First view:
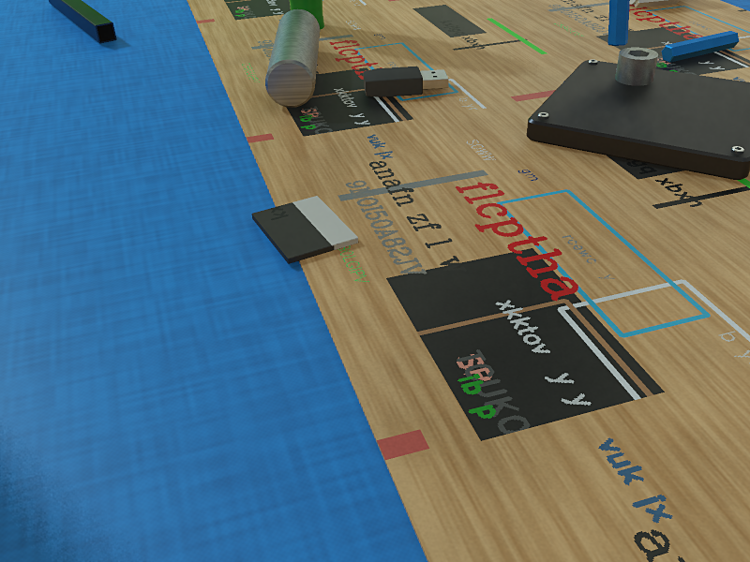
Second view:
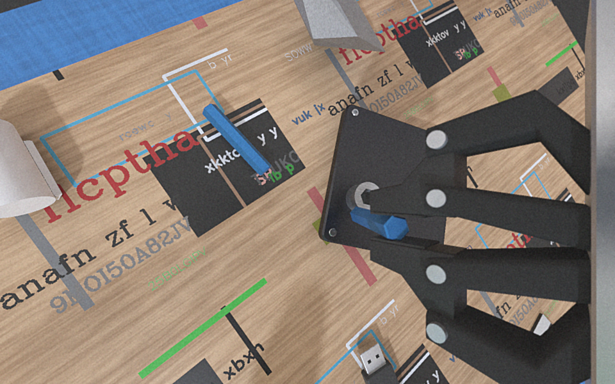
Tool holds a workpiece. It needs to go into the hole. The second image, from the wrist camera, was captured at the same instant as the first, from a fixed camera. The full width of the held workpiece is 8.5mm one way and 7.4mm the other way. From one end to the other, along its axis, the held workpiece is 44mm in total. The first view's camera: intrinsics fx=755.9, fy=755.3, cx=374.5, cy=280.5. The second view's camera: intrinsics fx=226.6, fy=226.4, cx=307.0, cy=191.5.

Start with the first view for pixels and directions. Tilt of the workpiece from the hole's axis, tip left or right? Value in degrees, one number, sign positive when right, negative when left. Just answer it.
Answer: +7
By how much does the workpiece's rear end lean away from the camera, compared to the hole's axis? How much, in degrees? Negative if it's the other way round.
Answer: +11
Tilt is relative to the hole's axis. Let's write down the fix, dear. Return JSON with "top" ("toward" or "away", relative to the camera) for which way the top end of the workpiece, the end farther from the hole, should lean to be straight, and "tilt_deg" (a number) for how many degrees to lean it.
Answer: {"top": "toward", "tilt_deg": 11}
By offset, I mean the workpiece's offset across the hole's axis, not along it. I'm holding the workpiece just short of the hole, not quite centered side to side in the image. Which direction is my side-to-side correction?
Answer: Rightward.
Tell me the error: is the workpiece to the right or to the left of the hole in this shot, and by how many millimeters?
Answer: To the left, 9 millimeters
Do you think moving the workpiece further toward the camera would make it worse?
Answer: No
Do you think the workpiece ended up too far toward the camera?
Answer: No
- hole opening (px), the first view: (638,53)
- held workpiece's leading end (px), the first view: (617,44)
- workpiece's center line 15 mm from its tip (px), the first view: (619,8)
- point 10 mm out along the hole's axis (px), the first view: (642,29)
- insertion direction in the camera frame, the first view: [0.03, 0.82, 0.58]
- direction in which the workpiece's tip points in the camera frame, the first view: [0.08, 0.92, 0.39]
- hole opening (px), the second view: (368,197)
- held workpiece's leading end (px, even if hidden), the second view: (357,214)
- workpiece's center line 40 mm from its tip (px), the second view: (391,226)
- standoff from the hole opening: 1 mm
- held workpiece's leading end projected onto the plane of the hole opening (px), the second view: (357,214)
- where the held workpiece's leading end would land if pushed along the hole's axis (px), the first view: (617,46)
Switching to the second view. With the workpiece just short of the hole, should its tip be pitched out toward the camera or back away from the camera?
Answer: Out toward the camera
